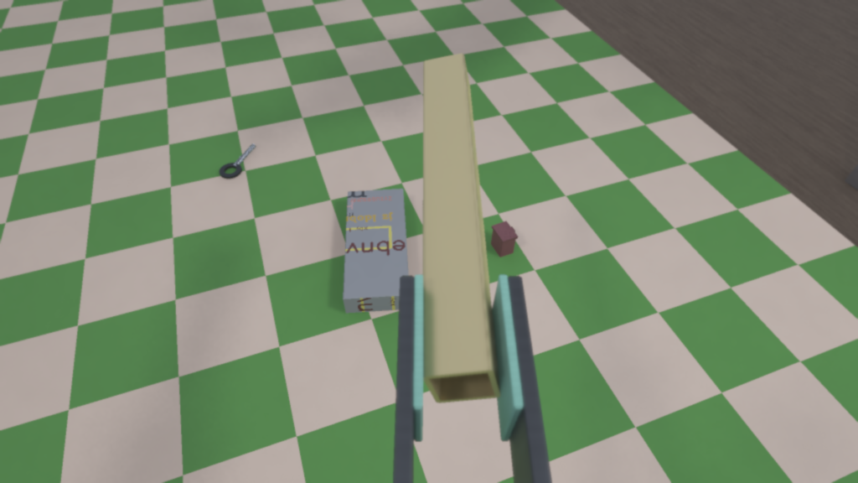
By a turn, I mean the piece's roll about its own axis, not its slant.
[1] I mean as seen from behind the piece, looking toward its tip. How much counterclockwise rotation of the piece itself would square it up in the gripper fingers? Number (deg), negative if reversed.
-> -13

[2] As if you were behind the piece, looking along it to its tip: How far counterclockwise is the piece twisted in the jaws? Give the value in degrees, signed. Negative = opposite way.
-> 13

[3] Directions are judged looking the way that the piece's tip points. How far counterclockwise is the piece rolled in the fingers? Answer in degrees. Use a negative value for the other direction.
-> 13

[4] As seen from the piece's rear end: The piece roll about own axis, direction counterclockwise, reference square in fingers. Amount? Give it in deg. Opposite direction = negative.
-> 13
